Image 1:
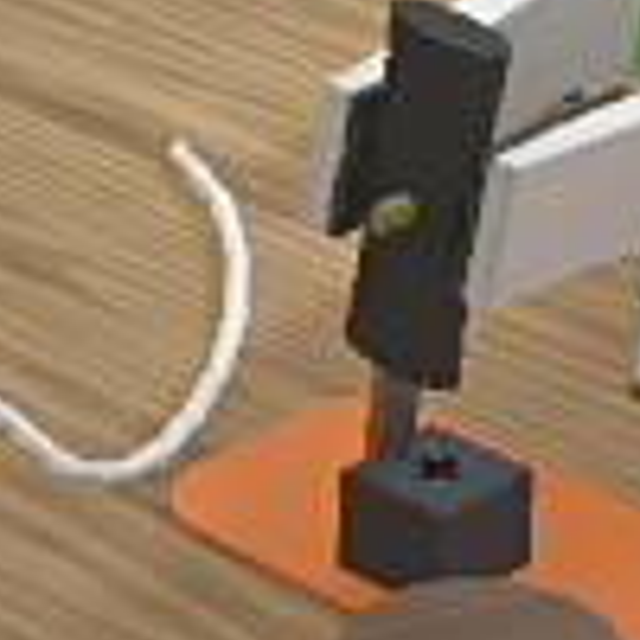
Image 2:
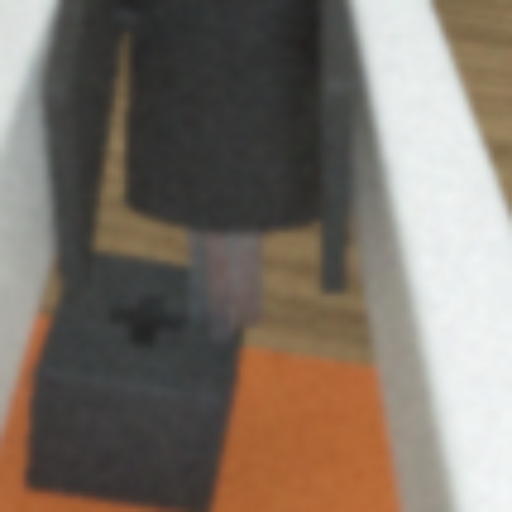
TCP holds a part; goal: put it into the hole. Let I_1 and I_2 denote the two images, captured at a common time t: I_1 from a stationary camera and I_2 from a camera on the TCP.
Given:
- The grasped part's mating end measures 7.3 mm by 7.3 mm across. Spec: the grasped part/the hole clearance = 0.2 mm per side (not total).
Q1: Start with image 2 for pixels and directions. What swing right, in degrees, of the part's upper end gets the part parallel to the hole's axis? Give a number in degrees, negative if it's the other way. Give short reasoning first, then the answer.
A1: Bottom at (226, 318)
30 mm back along its center line: (222, 78)
If it were straight, that would be at (256, 75)
The difference has a component of 33.2 px left
At about 10.38 px/mm, that's 33.2 / 10.38 = 3.2 mm
Its upper end leans asin(3.2 / 30) = 6° that way, so its bottom points right
Answer: 6
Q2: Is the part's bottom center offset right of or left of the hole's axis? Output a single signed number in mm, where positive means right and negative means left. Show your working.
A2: Bottom at (226, 318), hole at (147, 318)
Gap along the axis ≈ 0.5 mm
Pushed straight in, it lands at (226, 322)
Its miss has a component of 78.7 px right
Scale that way ≈ 9.67 px/mm
Offset = 78.7 / 9.67 = 8.1 mm
Answer: 8.1
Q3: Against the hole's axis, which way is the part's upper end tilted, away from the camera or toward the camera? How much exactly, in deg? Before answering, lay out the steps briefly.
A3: Bottom at (226, 318)
30 mm back along its center line: (222, 78)
If it were straight, that would be at (256, 75)
The difference has a component of 4.3 px toward the camera
At about 5.91 px/mm, that's 4.3 / 5.91 = 0.7 mm
Its upper end leans asin(0.7 / 30) = 1° that way, so its bottom points away from the camera
Answer: Toward, 1°
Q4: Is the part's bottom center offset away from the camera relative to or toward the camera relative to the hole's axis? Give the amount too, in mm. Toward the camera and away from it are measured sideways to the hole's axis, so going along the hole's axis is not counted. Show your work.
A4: Image 2: bottom at (226, 318), hole at (147, 318)
Image 1: bottom at (387, 448), hole at (436, 467)
Let g be the gap along the axis, d the offset away from image 2's camera, and s the offset to the right in image 2
s ≈ 8.1 mm
In image 2 it looks 0.6 mm out along the axis: 0.75 g + 0.66 d - 0.02 s = 0.6
In image 1 it looks 2.5 mm out along the axis: 0.87 g - 0.41 d + 0.28 s = 2.5
Solving: g = 0.5 mm, d = 0.6 mm
Answer: Away, 0.6 mm
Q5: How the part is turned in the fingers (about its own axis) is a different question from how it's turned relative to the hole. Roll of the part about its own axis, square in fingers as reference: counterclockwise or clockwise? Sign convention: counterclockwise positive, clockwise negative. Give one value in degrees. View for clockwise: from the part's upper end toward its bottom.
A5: -7
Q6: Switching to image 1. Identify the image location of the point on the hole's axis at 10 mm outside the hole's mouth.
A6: (439, 405)
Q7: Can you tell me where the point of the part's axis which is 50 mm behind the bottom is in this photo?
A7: (434, 137)
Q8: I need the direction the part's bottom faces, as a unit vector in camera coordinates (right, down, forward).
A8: [-0.12, 0.88, 0.45]
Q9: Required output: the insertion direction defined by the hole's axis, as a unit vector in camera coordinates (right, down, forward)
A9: [-0.02, 0.91, 0.42]
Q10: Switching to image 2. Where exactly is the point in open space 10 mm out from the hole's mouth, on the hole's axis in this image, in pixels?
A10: (154, 241)
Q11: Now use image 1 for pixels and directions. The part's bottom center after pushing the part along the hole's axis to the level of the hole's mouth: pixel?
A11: (387, 451)
